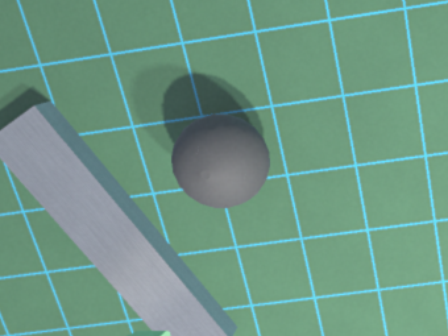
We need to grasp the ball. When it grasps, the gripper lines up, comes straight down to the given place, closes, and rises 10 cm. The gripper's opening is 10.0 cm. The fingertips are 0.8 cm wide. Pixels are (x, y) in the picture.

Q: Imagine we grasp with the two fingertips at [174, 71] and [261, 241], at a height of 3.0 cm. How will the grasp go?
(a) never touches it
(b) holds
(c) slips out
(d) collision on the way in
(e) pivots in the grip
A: b
